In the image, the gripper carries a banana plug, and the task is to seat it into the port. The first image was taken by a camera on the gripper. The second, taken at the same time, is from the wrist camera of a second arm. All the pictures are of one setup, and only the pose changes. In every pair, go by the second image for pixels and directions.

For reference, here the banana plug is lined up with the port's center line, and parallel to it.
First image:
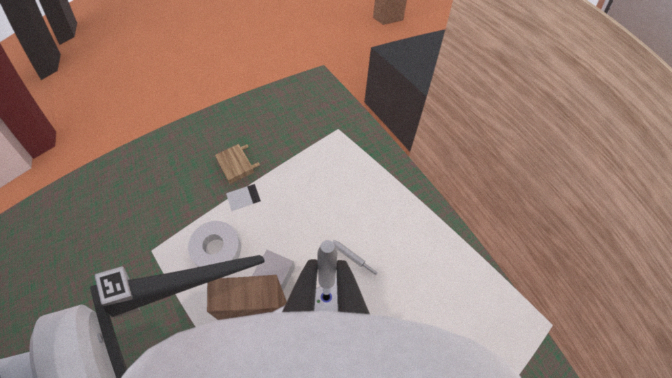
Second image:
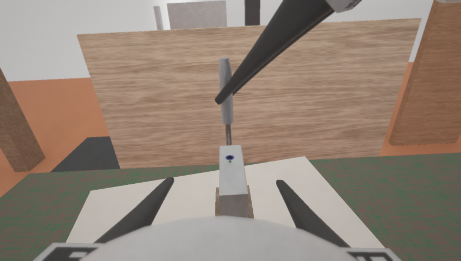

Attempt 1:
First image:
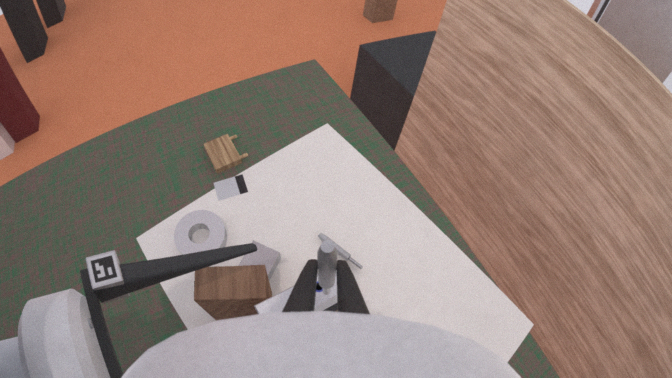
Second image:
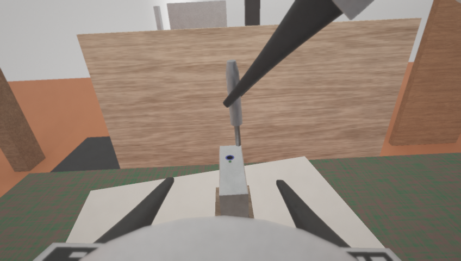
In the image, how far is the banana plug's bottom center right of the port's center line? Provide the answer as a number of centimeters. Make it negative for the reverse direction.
0.66

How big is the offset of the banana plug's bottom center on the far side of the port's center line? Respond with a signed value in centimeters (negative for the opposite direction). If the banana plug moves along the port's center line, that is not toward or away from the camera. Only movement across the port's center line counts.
0.04

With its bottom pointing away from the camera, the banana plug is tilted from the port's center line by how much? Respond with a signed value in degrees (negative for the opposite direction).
3.2

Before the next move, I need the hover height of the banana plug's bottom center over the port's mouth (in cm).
0.98

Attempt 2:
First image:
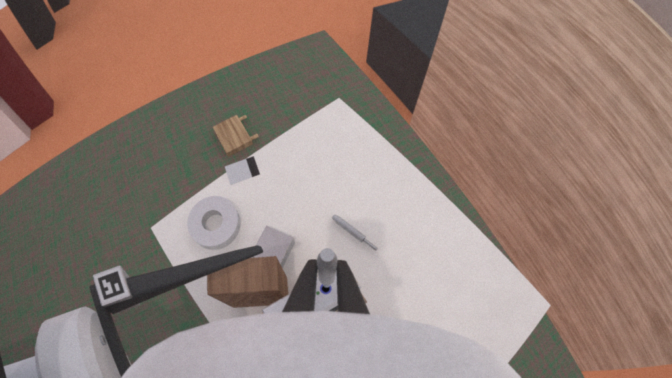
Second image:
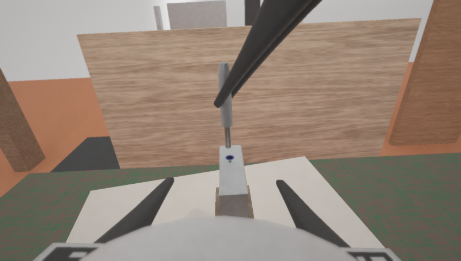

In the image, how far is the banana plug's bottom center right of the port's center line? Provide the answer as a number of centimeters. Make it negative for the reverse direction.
-0.07

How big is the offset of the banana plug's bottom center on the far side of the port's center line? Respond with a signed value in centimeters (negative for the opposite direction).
0.09

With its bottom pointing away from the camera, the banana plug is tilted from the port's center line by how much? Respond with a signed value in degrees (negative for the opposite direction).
0.0

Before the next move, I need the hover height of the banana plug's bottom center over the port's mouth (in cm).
0.80

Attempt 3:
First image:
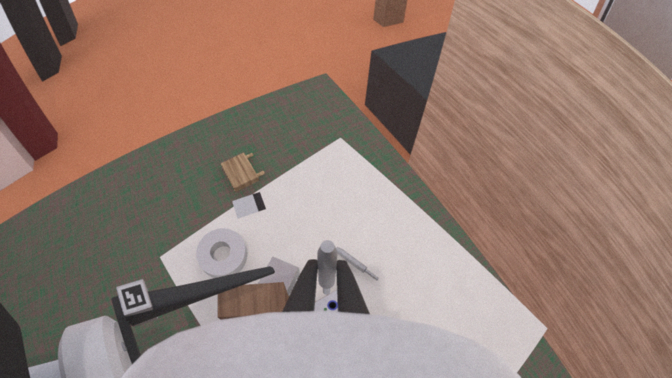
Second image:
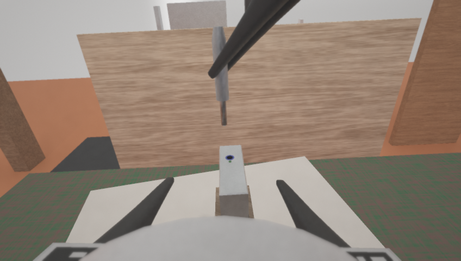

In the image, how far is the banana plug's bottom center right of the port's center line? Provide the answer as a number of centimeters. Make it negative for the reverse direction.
-0.24

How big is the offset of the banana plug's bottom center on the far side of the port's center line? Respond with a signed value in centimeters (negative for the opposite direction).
-0.31

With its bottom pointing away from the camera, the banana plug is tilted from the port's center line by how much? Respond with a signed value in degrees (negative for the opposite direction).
0.0

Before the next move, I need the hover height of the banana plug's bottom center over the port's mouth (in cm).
2.80
